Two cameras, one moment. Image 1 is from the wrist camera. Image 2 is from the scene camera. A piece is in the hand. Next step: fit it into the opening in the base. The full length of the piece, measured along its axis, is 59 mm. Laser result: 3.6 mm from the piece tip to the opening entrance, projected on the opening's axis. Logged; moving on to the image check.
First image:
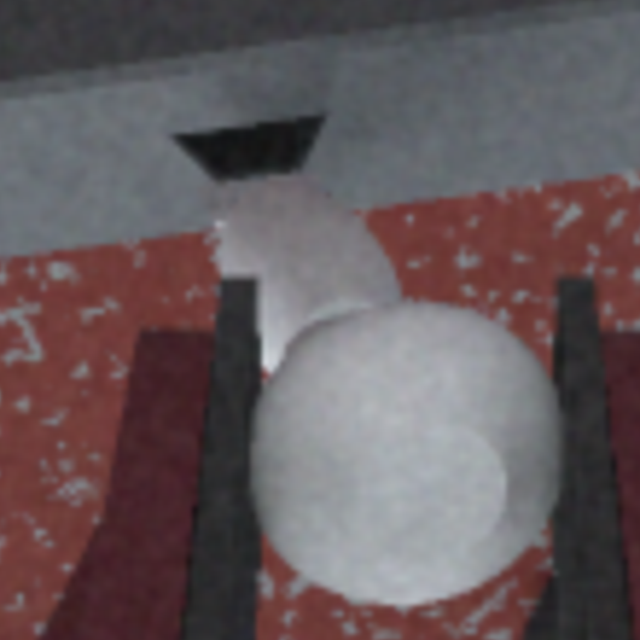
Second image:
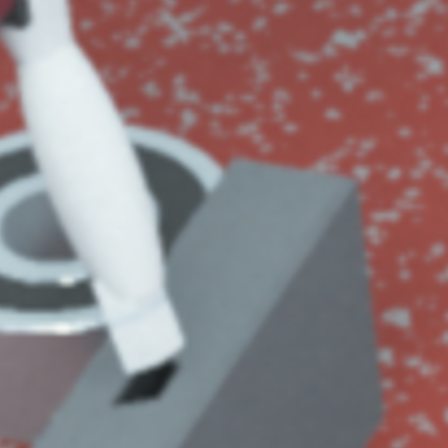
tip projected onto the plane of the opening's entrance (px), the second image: x=164, y=381
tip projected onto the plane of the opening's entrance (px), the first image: x=257, y=168
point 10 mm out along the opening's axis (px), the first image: x=251, y=237
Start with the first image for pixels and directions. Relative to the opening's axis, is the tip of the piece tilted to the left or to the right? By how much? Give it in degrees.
left, 9 deg
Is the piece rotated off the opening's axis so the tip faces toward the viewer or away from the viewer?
away
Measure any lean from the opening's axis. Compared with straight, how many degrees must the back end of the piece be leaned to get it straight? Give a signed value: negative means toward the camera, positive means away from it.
+24°
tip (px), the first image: x=257, y=199
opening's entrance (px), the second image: x=150, y=379
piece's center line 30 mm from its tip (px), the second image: x=66, y=108
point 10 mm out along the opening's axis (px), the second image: x=140, y=307
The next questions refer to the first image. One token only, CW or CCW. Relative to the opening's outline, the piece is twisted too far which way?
CW
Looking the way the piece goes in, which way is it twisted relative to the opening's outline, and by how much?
Clockwise, 8°
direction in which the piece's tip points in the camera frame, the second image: [0.34, 0.90, 0.27]
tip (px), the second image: x=160, y=355
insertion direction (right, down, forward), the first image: [-0.04, -0.44, 0.89]
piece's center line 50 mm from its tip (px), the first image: x=395, y=432
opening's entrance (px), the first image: x=253, y=151
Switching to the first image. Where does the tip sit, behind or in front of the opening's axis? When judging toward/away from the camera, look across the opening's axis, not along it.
behind
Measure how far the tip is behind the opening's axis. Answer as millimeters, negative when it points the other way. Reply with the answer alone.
1.6
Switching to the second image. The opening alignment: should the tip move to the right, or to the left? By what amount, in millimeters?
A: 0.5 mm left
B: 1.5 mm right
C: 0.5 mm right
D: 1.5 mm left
D
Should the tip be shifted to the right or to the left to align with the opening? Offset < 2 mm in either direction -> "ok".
ok
